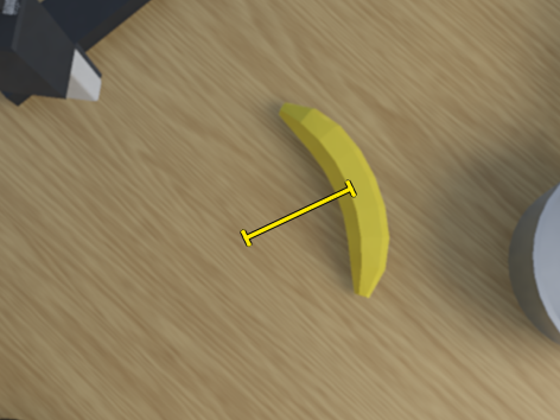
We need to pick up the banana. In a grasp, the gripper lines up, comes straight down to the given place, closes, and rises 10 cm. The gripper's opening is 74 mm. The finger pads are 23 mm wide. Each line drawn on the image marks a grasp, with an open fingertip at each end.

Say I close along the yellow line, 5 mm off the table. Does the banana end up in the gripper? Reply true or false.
false
